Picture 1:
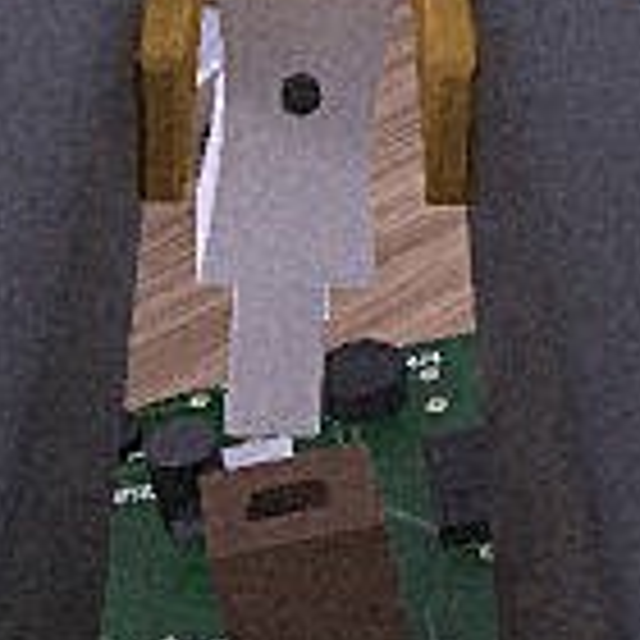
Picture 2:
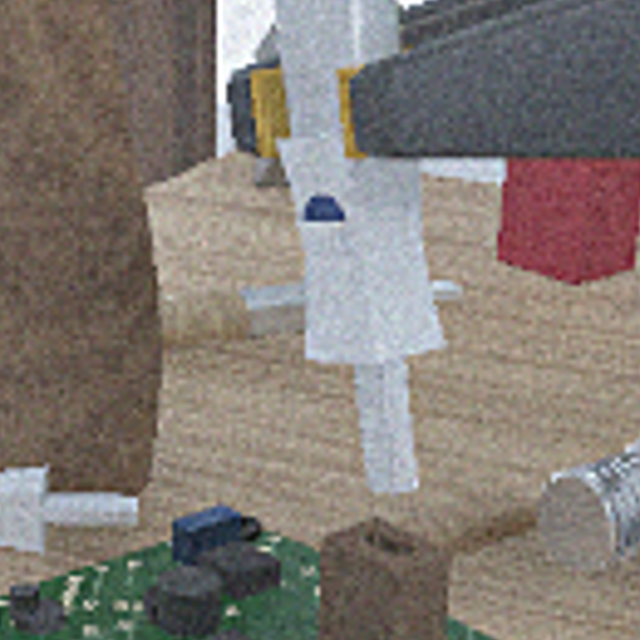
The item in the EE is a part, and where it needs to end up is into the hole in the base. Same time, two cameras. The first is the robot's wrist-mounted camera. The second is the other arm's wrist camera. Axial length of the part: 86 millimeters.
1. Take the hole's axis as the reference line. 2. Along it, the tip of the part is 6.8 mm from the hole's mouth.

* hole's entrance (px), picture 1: (289, 498)
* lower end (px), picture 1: (271, 423)
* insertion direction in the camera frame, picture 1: [0.18, 0.87, 0.46]
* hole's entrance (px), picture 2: (386, 544)
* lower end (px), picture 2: (390, 489)
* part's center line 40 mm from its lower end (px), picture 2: (347, 108)
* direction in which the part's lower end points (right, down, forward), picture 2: [0.11, 0.92, 0.38]
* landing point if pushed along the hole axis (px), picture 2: (387, 544)
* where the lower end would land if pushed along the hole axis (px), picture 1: (289, 499)

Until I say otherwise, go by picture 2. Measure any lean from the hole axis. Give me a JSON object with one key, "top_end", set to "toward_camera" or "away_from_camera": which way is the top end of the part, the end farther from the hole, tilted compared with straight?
{"top_end": "away_from_camera"}

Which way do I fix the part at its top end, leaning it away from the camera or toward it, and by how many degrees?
Toward the camera, 10°

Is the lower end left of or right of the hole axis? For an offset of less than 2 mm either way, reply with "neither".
neither
